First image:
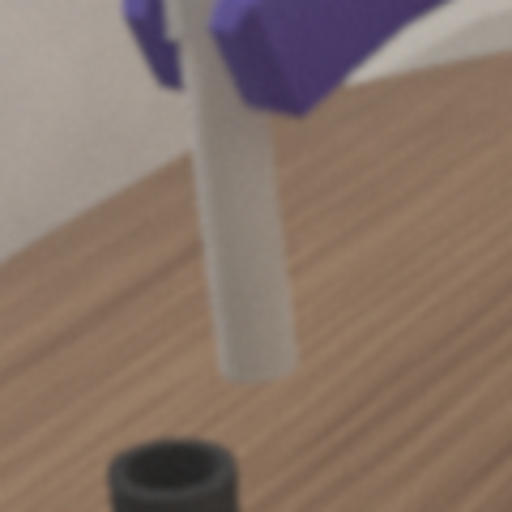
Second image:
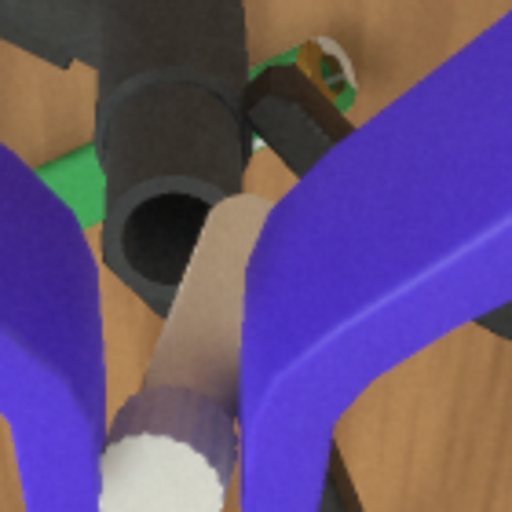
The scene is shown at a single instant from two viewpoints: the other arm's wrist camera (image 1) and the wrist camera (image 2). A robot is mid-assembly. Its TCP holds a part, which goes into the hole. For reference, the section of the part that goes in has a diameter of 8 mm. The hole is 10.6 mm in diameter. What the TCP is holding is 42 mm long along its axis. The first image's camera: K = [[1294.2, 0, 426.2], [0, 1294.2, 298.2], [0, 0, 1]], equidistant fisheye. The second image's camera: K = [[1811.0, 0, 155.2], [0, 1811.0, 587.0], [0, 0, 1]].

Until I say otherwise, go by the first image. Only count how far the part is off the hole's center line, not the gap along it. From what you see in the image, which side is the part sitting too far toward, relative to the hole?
The right
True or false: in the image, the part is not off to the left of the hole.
True
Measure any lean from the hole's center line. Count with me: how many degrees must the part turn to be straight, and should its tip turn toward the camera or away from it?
11.0 degrees, away from the camera.
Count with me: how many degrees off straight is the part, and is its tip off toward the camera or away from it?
11.0 degrees, toward the camera.
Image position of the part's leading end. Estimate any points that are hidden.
[260, 374]
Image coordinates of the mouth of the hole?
[171, 466]
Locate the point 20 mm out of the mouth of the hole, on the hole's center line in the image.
[157, 292]
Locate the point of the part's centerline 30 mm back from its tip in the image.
[224, 84]
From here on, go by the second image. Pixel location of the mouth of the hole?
[174, 240]
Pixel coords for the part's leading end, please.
[249, 230]
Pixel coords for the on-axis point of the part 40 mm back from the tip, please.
[162, 475]
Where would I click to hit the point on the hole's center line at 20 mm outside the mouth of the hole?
[174, 354]
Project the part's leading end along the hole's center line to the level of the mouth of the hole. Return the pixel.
[245, 172]
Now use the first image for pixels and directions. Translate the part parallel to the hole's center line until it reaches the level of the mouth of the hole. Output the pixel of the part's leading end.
[265, 465]
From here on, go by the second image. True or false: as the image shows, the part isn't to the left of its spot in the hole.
True
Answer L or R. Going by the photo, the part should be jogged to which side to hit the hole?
L
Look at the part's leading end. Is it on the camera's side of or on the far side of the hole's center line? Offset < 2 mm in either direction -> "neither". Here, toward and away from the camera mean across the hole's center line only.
camera's side
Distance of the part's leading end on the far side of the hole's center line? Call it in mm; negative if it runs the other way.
-7.2
